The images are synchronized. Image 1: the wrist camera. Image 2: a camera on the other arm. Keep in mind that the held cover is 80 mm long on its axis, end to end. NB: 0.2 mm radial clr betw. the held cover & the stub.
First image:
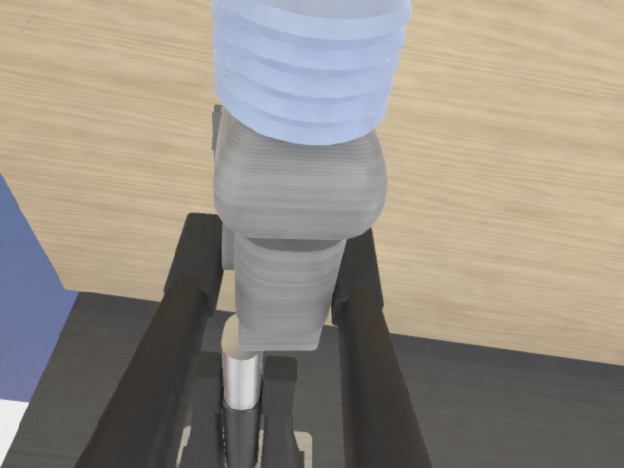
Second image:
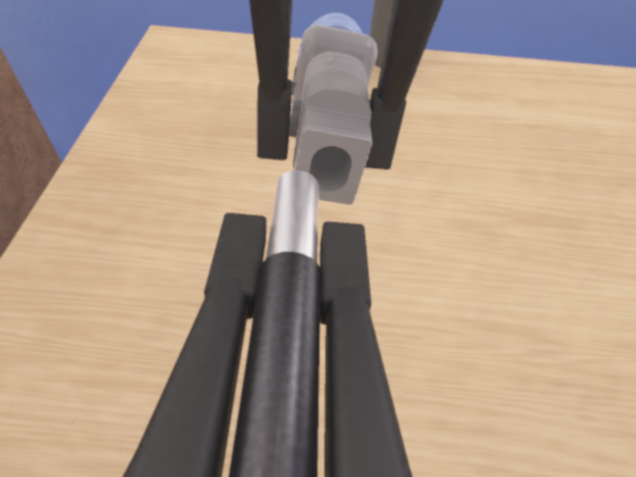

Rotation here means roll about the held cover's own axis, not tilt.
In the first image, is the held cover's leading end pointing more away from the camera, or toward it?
away

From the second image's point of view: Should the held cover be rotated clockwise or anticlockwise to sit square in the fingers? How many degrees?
5° anticlockwise
